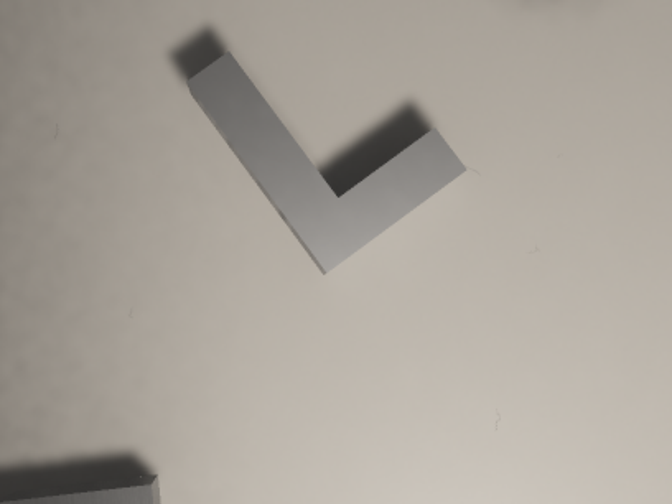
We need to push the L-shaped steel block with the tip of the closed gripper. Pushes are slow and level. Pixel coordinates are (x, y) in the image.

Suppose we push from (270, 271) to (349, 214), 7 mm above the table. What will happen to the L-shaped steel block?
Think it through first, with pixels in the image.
In the image, it goes mostly right.
The center of mass is at (318, 172).
The push's line passes below the center of mass.
Pushing right, below the center of mass, turns it counterclockwise.
Answer: It slides, and turns counterclockwise by about 20° (seen from above).
